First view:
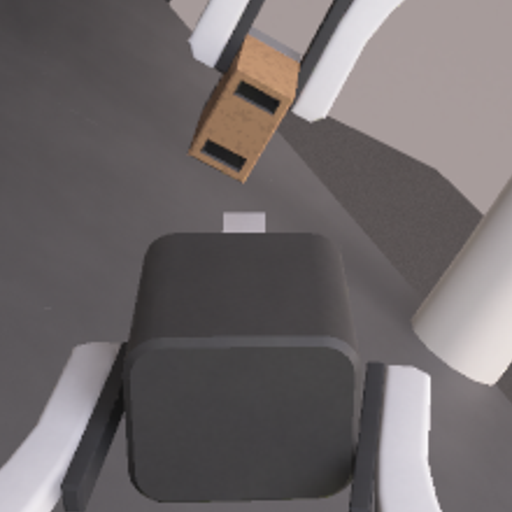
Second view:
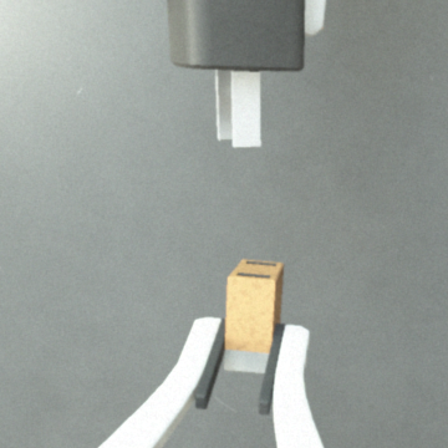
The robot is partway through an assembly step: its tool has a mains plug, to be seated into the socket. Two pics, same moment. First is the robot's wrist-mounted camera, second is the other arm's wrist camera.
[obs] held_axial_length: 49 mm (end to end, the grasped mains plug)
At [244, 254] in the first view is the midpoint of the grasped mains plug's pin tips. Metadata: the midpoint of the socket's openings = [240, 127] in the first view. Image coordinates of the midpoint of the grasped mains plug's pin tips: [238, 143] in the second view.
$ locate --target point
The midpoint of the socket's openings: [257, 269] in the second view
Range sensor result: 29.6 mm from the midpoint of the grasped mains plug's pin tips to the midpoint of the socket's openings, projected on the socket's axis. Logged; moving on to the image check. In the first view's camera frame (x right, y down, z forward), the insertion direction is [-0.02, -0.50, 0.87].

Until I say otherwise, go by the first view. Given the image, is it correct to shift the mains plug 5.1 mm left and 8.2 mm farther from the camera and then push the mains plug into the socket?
Not yet. That move goes the wrong way. Tilt the mains plug's tail end 4° left and 5° farther from the camera, pivoting on its tip. Twist it 28° clockwise, as seen from its tail end. Move the mains plug 5.1 mm left and 8.2 mm closer to the camera. Then slide it straight in.
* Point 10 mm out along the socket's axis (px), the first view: [234, 150]
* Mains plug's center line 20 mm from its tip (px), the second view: [236, 56]
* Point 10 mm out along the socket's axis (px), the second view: [259, 229]
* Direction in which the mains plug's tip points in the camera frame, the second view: [-0.04, 0.92, 0.38]
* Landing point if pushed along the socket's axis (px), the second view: [233, 260]
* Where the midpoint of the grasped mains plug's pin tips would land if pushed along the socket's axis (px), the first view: [259, 174]
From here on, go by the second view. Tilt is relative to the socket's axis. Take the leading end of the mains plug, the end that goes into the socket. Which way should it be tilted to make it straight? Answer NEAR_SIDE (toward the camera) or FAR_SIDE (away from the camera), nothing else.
NEAR_SIDE
